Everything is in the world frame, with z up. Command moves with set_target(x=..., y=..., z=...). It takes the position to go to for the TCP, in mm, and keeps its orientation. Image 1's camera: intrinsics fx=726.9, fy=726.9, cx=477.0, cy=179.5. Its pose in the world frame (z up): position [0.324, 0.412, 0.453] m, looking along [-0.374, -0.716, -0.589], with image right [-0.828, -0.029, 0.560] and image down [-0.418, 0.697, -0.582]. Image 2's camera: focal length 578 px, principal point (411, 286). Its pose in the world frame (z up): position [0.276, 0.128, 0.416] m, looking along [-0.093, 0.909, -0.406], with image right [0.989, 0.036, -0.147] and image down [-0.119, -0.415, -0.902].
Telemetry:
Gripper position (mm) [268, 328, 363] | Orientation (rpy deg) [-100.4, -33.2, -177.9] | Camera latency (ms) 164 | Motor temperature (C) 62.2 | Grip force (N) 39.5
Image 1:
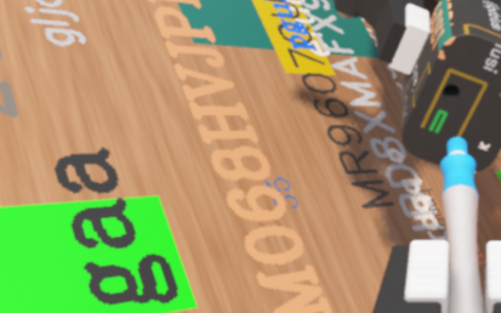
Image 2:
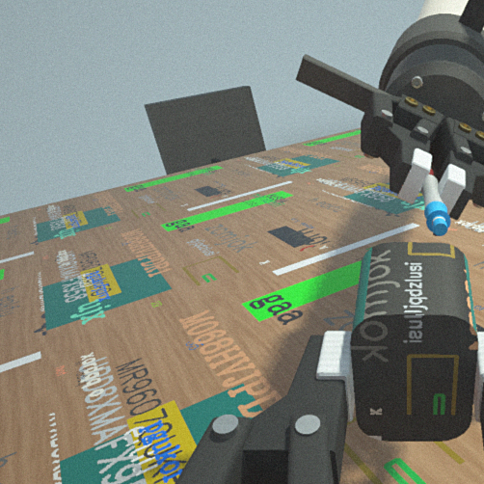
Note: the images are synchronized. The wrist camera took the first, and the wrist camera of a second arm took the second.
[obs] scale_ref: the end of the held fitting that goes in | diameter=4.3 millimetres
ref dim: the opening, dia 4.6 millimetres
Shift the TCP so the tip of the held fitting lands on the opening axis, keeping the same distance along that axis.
set_target(x=266, y=329, z=360)
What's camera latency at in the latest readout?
164 ms
